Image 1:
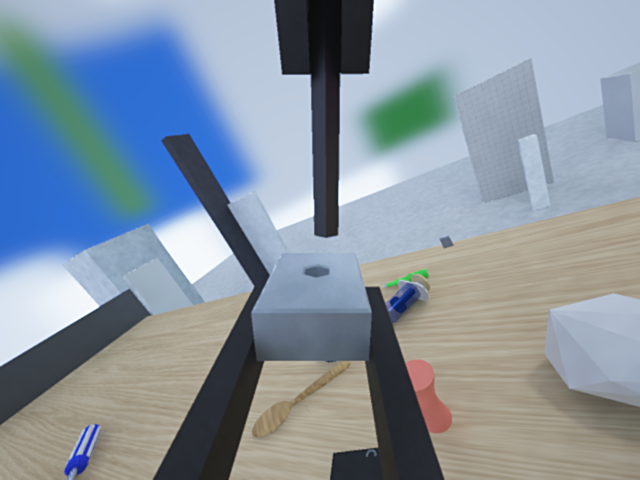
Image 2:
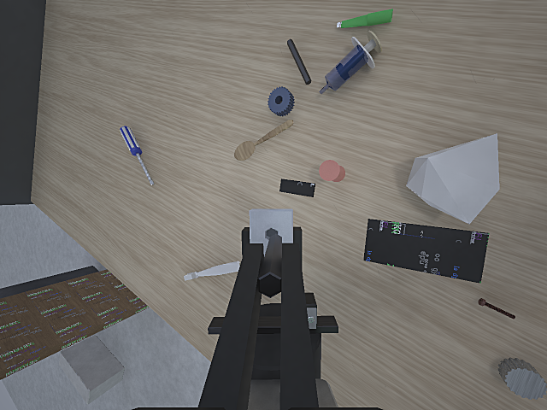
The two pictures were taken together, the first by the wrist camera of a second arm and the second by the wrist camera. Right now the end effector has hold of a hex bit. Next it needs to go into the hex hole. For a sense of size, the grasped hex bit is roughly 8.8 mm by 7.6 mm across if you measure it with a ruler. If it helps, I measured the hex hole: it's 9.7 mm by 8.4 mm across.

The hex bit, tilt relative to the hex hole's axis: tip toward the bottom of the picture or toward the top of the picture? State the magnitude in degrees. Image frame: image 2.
0 degrees
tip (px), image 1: [326, 234]
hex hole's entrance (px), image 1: [316, 270]
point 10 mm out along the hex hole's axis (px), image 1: [316, 242]
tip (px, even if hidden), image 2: [275, 240]
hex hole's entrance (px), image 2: [271, 234]
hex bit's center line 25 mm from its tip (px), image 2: [274, 250]
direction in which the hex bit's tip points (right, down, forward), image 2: [0.00, -0.06, 1.00]
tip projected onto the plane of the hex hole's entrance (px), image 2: [276, 236]
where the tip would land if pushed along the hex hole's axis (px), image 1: [326, 271]

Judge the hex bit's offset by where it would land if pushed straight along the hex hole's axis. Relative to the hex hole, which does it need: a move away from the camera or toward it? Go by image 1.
away

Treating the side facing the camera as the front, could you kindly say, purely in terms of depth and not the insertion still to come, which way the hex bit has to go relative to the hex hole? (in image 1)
Toward the back
